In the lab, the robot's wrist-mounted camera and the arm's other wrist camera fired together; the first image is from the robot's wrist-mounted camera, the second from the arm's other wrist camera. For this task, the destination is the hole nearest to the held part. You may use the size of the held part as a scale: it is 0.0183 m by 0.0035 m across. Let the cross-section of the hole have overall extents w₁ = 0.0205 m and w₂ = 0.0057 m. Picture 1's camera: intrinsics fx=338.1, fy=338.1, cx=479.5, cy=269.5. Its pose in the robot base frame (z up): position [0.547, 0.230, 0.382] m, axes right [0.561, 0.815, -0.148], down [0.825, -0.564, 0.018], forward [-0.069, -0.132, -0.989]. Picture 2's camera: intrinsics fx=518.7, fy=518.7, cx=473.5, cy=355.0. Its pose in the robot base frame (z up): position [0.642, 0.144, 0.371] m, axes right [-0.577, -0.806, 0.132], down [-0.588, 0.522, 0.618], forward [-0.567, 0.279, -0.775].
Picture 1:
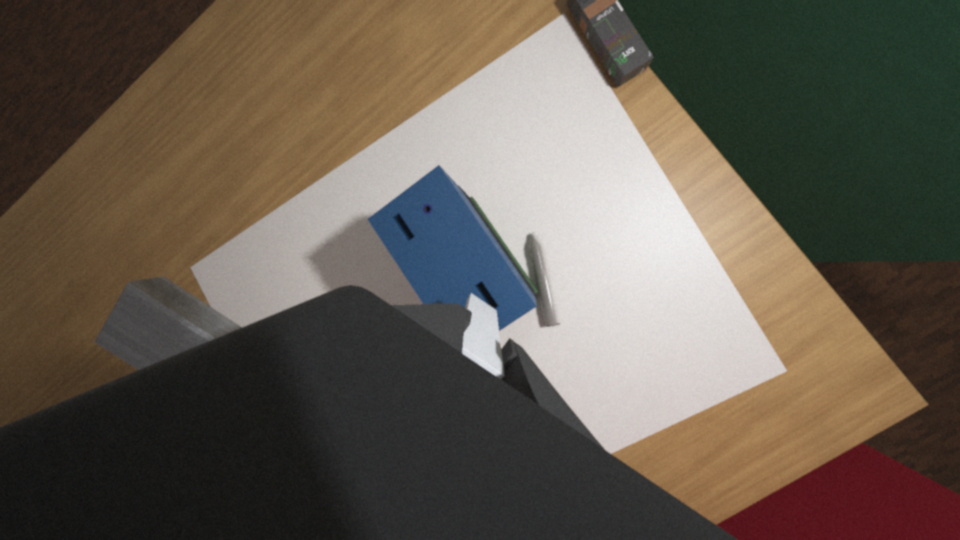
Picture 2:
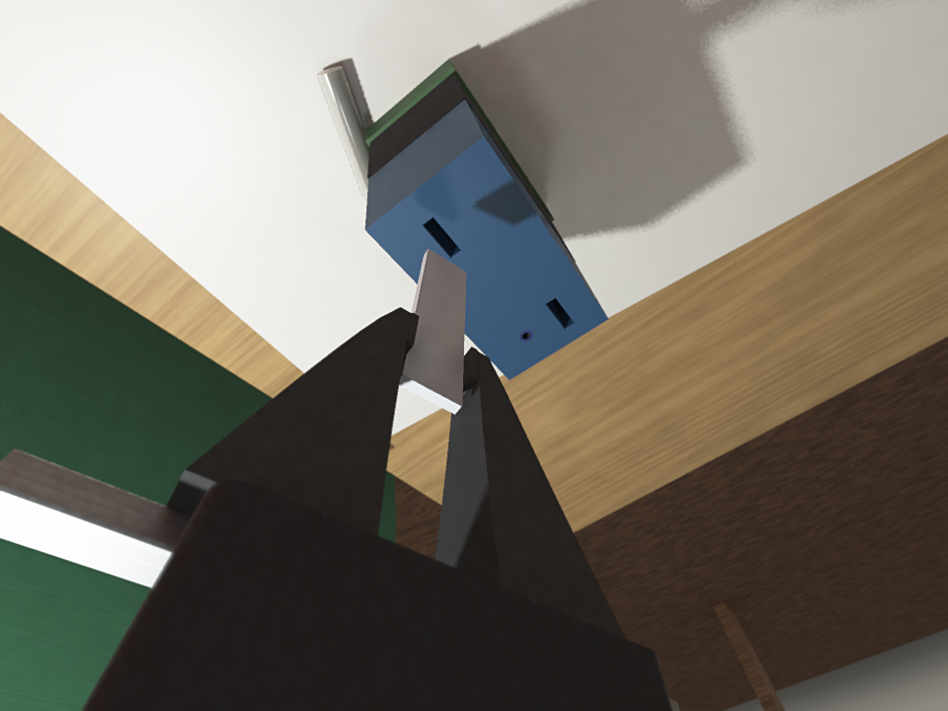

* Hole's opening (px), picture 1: (486, 296)
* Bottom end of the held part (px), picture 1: (482, 304)
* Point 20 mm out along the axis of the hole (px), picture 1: (482, 299)
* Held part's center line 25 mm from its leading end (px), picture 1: (481, 315)
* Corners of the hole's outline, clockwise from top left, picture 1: (474, 285), (481, 281), (498, 306), (491, 310)
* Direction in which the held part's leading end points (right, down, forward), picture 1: [0.02, -0.13, 0.99]
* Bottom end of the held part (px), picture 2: (445, 263)
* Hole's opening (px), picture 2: (442, 238)
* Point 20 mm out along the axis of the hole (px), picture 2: (446, 259)
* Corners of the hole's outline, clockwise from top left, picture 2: (423, 225), (433, 217), (460, 250), (451, 257)
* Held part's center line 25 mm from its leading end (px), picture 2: (442, 290)
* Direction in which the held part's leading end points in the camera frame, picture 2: [0.00, -0.54, 0.84]
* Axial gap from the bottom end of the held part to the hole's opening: 28.0 mm
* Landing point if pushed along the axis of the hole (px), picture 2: (439, 233)
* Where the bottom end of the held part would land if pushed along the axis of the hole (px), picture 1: (487, 299)

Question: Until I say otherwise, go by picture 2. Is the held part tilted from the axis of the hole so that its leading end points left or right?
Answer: Right

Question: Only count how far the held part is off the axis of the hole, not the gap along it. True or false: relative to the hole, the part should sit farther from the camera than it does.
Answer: True

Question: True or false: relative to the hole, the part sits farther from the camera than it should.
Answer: False

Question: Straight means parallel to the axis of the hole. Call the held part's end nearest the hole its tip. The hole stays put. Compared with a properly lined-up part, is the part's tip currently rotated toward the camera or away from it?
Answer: The tip is rotated 7.1° away from the camera.

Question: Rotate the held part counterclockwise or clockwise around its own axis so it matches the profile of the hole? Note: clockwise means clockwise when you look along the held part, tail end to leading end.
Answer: Clockwise

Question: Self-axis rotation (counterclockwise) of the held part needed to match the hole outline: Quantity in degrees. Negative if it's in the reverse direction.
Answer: -20.0

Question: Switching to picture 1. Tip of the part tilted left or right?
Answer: Left

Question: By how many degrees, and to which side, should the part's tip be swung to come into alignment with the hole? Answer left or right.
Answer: 7.4 degrees, right
